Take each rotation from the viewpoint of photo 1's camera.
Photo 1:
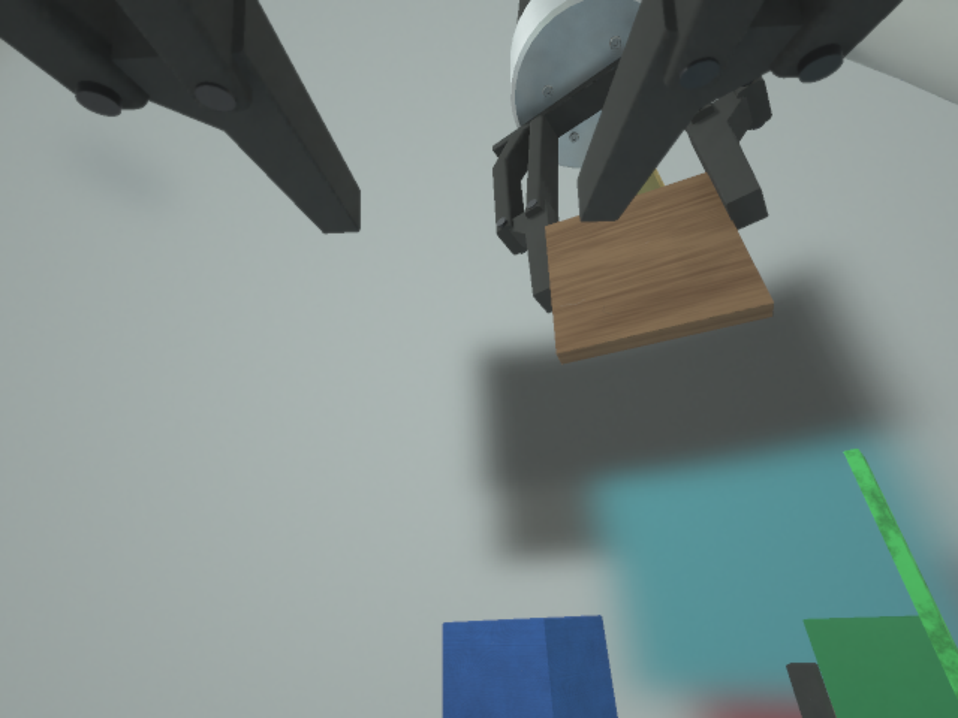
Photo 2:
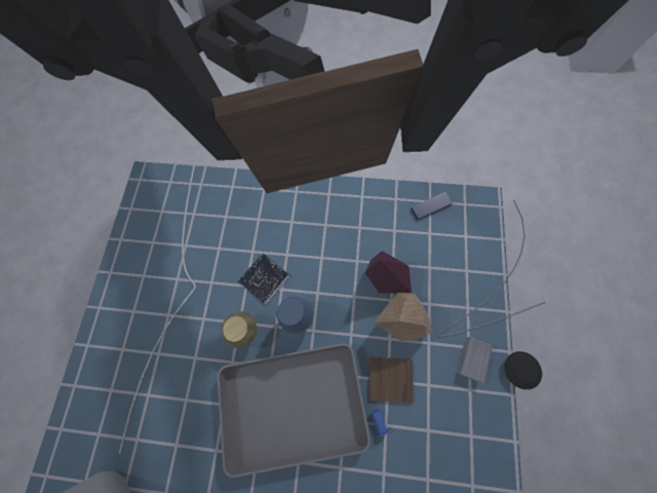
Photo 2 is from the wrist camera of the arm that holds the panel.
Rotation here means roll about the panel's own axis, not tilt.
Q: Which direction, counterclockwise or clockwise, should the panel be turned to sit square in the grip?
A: counterclockwise
